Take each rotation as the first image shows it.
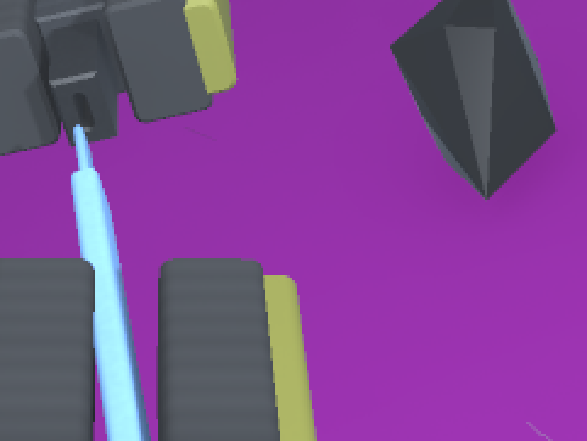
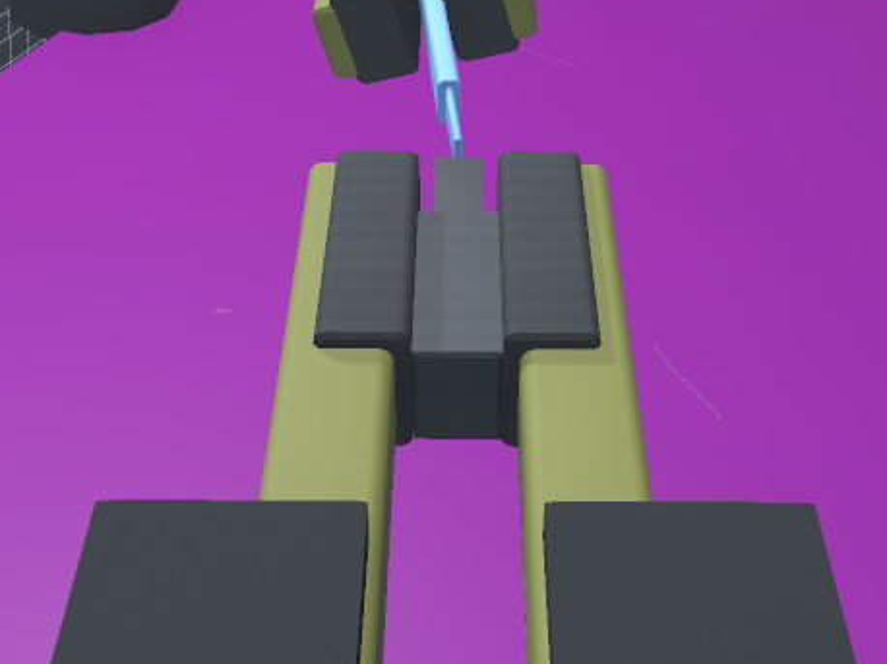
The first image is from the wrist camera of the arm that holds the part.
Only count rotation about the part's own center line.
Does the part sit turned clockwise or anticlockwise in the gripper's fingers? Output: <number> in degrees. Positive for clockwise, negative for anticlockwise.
-16
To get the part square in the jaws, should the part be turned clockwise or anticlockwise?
Clockwise
